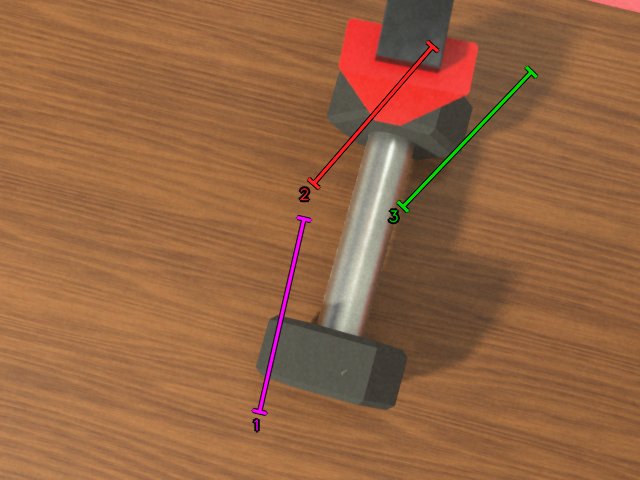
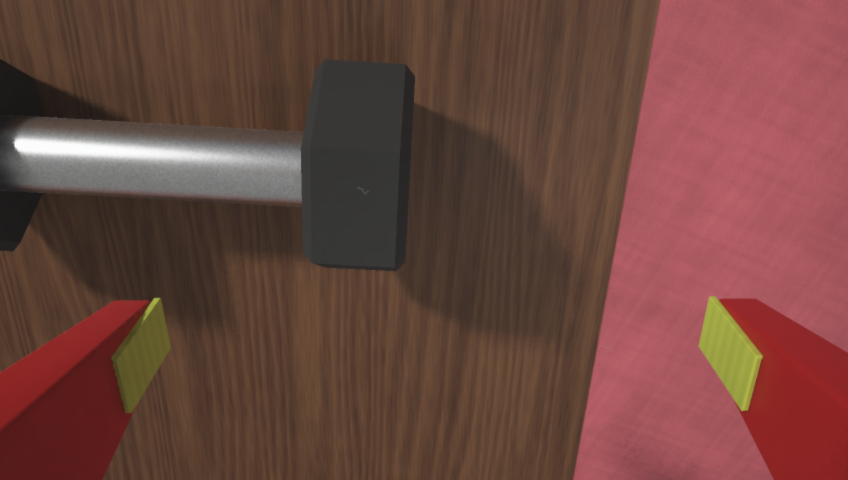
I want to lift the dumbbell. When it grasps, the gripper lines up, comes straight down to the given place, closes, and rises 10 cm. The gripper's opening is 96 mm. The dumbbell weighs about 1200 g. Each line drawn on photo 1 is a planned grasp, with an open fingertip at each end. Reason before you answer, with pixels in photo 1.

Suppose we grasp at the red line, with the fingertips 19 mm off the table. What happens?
Open fingertips: [313, 183] and [432, 46]
Way in: clear.
The fingers overlap it by 42 mm from their tips.
Width at the pads: 39 mm
Once gripped, the pads press on it about 20° from head-on.
Weight: about 1200 g
Center of mass: [366, 234], 67 mm horizontally from the middle of where it's gripped
That's more twist than the pads can resist.
Answer: It swings in the fingers, since they grip too far from its center of mass.
